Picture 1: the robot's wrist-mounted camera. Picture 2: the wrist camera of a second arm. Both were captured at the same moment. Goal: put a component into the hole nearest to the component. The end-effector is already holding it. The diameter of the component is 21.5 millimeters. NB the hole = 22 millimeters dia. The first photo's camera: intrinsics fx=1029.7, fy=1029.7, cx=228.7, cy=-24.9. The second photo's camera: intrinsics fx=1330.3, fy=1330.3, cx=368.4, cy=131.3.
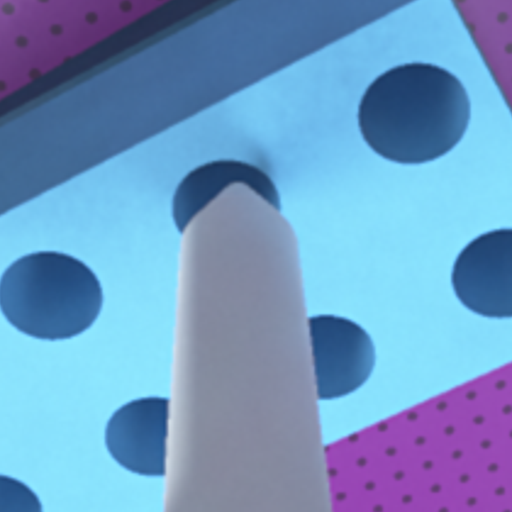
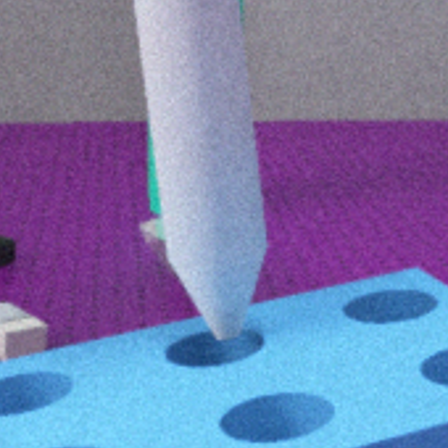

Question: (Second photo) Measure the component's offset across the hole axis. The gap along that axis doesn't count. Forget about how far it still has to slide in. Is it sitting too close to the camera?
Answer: No

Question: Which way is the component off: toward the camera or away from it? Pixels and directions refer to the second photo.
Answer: Away from the camera, 3.1 mm.
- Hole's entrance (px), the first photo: [226, 208]
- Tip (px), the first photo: [237, 194]
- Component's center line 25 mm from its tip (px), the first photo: [240, 269]
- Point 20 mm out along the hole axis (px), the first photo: [227, 267]
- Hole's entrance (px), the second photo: [214, 347]
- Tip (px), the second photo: [228, 335]
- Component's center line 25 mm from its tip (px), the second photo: [214, 226]
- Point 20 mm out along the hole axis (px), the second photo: [203, 260]
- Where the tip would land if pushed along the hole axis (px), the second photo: [228, 340]
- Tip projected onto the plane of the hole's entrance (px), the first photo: [237, 191]
